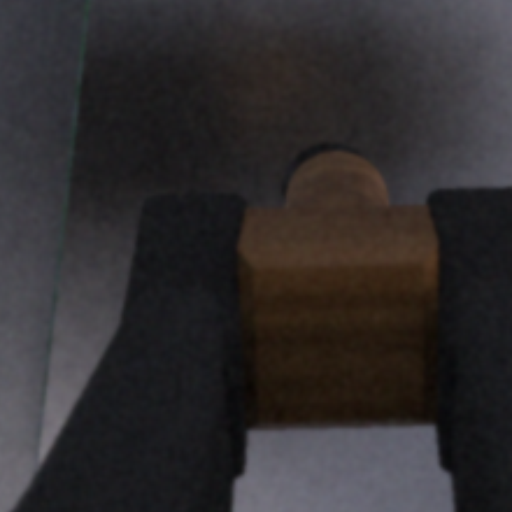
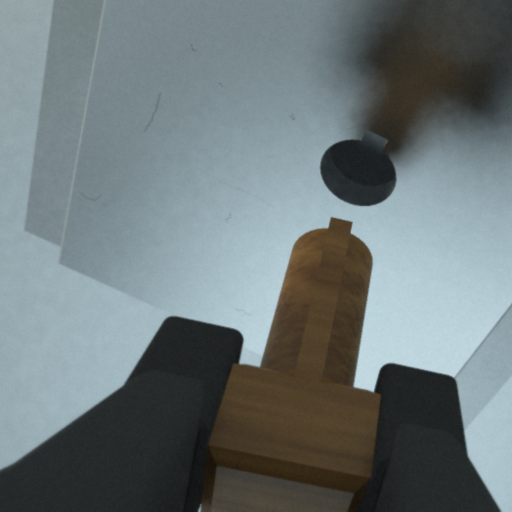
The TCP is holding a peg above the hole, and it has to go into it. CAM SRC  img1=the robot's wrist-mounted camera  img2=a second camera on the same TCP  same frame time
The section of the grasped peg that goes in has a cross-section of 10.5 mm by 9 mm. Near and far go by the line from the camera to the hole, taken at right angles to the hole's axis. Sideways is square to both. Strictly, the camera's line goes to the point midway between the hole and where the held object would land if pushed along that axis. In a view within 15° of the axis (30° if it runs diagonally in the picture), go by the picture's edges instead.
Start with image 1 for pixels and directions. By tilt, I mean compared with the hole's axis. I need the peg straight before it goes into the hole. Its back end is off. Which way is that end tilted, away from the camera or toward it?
Toward the camera.

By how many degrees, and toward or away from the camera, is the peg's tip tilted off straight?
4 degrees, away from the camera.

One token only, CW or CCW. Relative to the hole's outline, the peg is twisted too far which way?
CCW

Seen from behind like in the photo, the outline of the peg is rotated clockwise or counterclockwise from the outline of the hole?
counterclockwise

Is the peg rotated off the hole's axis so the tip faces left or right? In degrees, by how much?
right, 6°

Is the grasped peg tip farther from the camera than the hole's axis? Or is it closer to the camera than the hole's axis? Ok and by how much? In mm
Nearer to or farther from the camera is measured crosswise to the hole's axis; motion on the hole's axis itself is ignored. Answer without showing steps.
closer, 3.1 mm

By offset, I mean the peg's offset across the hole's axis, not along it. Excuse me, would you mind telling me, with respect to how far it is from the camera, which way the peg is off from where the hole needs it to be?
Too near the camera
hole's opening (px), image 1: [328, 187]
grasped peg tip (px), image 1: [336, 199]
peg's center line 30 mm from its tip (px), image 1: [339, 339]
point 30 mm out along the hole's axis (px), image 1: [379, 311]
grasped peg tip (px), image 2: [332, 257]
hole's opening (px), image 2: [358, 173]
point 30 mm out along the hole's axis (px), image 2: [278, 351]
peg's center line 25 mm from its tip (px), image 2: [290, 452]
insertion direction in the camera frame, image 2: [0.21, -0.61, 0.77]
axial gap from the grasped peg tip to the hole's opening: 12.3 mm
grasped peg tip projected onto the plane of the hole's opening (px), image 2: [359, 195]
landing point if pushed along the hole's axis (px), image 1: [320, 159]

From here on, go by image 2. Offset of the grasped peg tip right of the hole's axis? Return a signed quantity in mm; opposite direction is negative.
1.2
